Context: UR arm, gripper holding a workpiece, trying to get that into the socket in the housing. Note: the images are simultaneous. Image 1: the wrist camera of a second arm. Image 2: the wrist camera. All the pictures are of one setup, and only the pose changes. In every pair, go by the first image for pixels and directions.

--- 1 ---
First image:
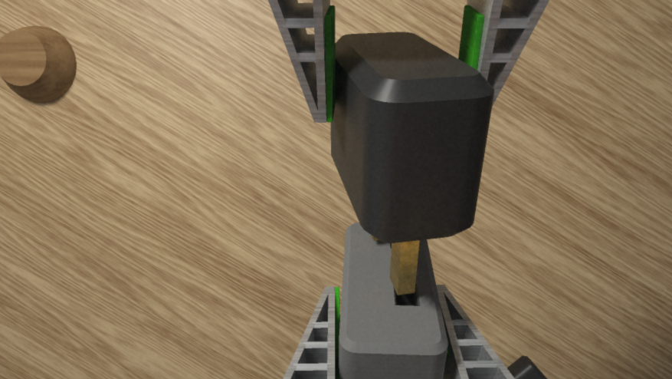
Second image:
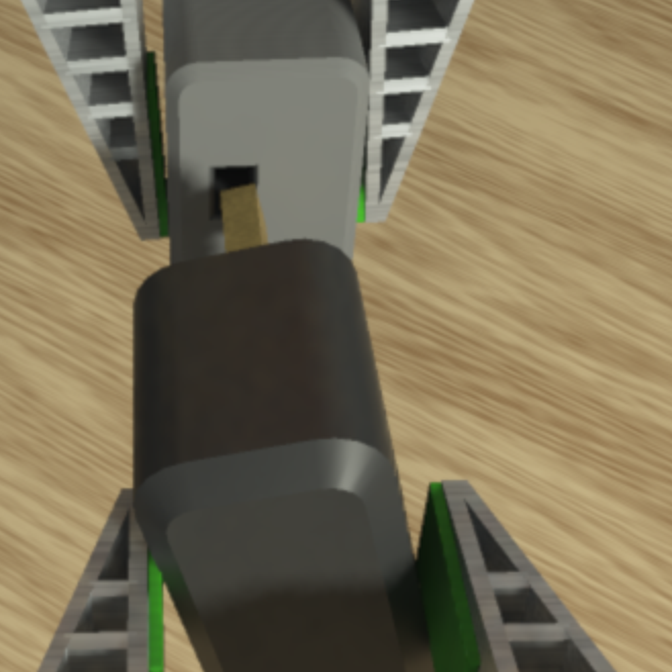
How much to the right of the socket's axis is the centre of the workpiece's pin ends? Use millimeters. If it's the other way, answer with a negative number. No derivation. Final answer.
-3.6
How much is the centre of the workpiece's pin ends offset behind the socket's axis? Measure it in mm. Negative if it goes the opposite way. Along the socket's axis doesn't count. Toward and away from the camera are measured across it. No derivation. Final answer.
0.2
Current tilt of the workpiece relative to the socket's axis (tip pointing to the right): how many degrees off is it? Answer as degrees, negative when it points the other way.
0
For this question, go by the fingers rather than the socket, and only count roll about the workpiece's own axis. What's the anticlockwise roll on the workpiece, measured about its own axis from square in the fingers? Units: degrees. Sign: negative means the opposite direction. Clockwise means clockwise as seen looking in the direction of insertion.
13

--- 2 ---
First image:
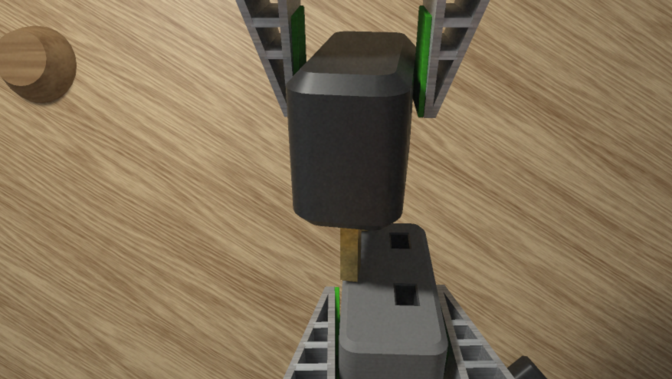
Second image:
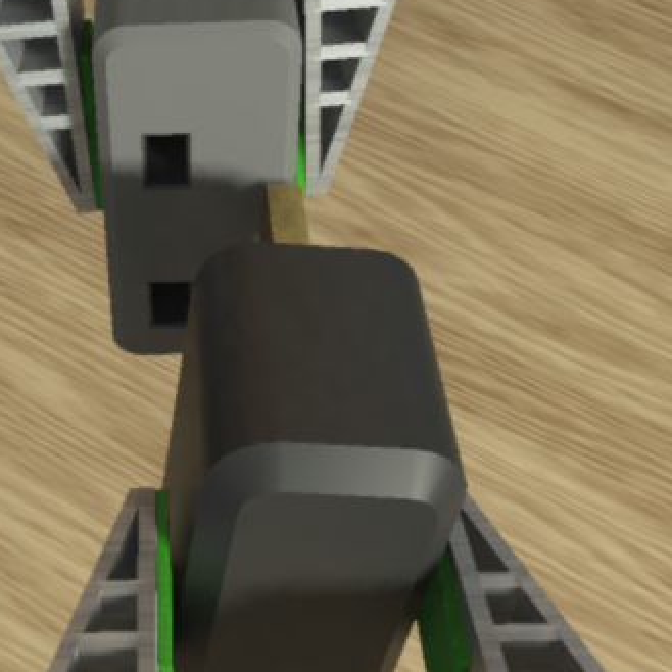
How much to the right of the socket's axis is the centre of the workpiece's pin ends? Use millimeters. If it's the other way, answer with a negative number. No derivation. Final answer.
-11.8
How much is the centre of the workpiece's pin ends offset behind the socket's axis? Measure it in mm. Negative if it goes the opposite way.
5.2
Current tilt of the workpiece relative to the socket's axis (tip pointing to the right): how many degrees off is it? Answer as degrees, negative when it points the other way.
0
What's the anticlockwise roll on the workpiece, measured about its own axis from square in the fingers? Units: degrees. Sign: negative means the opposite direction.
-7

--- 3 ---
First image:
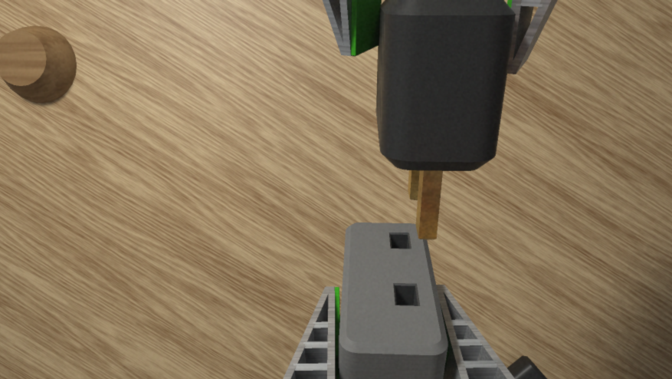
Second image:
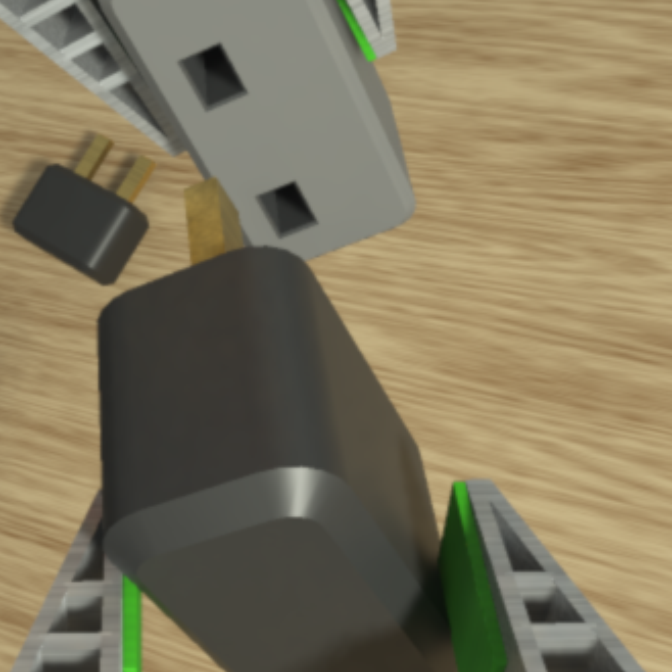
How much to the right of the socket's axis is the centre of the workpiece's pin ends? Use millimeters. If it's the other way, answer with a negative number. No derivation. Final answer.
3.2
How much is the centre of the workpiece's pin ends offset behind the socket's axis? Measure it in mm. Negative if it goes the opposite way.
7.7
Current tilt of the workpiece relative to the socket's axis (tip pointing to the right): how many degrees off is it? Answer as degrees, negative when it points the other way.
1
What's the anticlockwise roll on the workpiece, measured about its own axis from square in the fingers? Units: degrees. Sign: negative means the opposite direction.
25

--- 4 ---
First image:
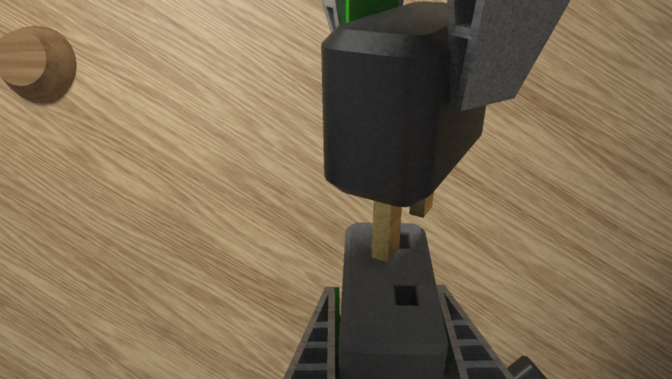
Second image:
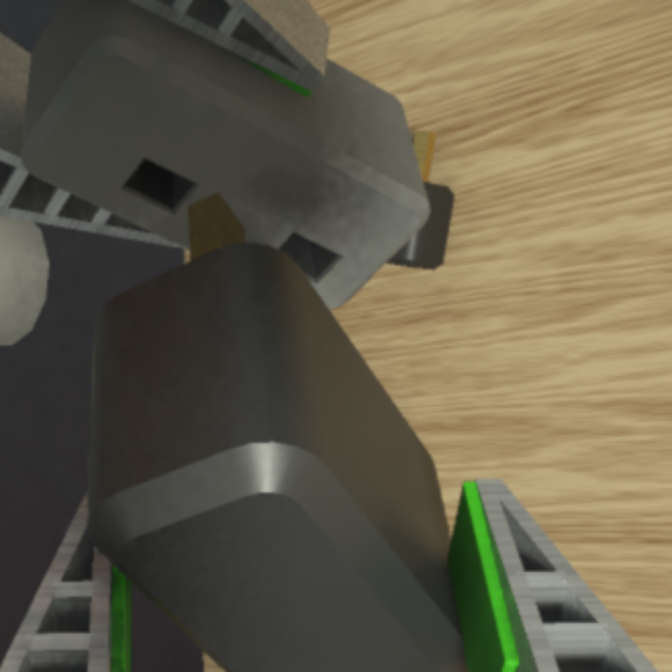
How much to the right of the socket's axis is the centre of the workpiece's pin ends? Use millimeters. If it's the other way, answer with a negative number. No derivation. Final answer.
-0.3
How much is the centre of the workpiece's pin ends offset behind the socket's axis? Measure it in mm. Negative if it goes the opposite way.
3.3
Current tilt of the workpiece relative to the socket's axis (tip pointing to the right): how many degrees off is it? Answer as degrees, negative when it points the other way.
0
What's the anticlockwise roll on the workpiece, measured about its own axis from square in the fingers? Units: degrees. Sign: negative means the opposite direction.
29
